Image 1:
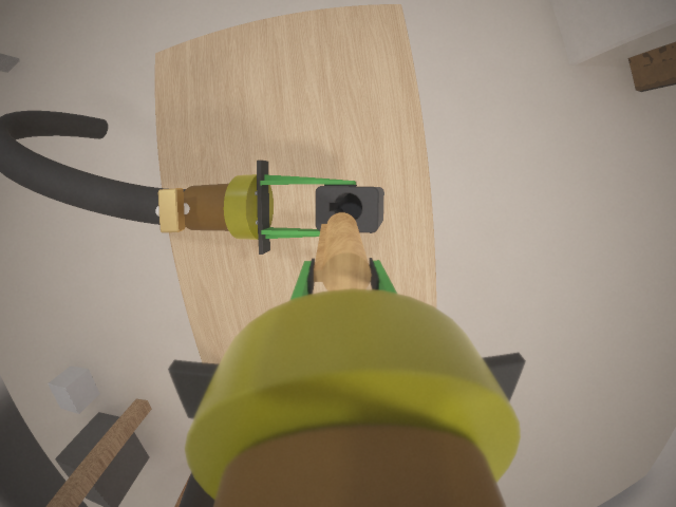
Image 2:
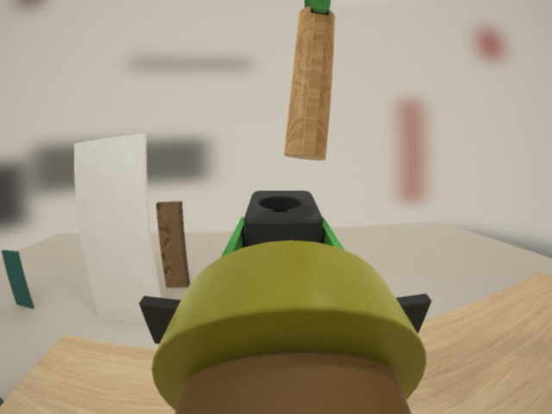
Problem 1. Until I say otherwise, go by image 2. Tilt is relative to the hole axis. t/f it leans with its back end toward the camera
false
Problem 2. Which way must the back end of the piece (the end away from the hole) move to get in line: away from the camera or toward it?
Toward it
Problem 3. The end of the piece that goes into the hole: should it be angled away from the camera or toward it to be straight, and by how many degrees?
Away from the camera, 13.4°
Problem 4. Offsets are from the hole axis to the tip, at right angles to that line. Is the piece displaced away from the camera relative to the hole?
Yes
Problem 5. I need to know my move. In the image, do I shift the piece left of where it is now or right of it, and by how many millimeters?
Left of it, 16.9 mm
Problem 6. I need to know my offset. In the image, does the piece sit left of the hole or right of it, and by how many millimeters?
Right of it, 16.9 mm
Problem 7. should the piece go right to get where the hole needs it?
no
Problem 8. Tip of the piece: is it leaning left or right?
Left.
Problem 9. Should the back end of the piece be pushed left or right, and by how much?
Left, 5.2°
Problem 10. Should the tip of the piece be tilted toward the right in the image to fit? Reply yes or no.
yes
